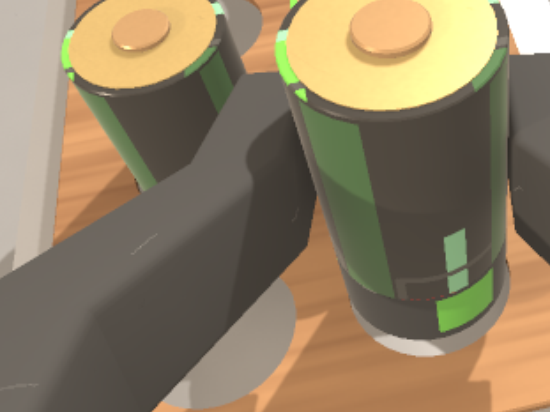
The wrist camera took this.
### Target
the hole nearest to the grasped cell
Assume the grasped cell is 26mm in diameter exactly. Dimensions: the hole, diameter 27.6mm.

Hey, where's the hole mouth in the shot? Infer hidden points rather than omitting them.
[428, 279]
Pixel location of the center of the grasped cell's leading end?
[425, 267]
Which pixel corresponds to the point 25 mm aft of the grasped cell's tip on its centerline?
[411, 171]
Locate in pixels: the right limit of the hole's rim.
[508, 265]
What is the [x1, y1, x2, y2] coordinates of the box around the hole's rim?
[348, 211, 509, 355]
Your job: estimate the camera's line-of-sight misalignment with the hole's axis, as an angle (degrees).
28.7
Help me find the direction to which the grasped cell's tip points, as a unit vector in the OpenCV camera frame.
[0.05, 0.61, 0.79]
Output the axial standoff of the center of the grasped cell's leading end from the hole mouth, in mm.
6.8
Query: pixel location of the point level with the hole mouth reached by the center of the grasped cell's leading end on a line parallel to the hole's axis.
[428, 287]
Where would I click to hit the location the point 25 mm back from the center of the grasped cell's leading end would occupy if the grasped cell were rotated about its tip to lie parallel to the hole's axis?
[410, 176]
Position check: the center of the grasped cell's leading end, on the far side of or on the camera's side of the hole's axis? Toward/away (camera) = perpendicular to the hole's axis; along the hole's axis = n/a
Camera's side
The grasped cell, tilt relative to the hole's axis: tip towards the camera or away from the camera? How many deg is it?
1.9° towards
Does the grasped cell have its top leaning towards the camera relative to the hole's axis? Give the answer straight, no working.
No
